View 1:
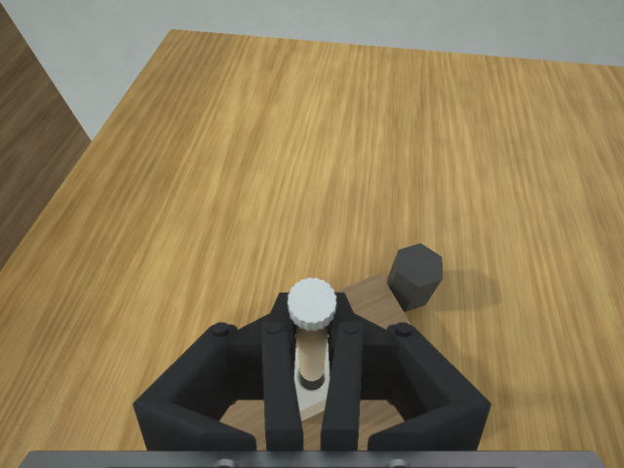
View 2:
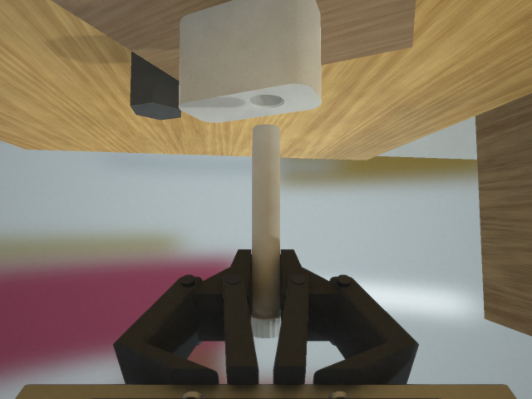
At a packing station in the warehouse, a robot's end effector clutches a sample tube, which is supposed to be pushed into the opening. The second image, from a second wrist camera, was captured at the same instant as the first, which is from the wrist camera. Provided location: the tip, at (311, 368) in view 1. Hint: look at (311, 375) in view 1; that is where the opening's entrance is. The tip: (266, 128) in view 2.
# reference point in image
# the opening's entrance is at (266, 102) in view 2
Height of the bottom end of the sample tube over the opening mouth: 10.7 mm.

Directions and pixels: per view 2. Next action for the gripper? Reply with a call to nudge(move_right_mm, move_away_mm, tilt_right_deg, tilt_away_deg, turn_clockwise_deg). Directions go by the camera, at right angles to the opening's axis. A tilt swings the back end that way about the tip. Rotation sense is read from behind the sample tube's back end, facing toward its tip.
nudge(0.1, -0.7, 0, 0, 0)

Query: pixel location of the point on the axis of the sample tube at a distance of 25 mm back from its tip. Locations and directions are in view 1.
(311, 354)

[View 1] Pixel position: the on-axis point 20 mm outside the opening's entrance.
(311, 365)

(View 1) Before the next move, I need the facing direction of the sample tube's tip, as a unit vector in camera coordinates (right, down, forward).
[0.00, 0.56, 0.83]

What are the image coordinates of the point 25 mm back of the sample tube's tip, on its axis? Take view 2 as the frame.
(266, 188)

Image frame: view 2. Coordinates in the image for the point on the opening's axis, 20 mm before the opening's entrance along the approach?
(266, 149)

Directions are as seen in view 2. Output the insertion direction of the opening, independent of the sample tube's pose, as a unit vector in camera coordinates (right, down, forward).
[0.00, -1.00, 0.07]

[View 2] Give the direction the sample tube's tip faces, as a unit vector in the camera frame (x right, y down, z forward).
[0.00, -1.00, 0.07]

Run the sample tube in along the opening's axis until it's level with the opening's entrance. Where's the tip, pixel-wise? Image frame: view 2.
(266, 102)

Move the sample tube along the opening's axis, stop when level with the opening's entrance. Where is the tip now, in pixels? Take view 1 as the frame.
(311, 374)

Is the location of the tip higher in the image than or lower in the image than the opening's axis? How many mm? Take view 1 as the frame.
0.7 mm higher
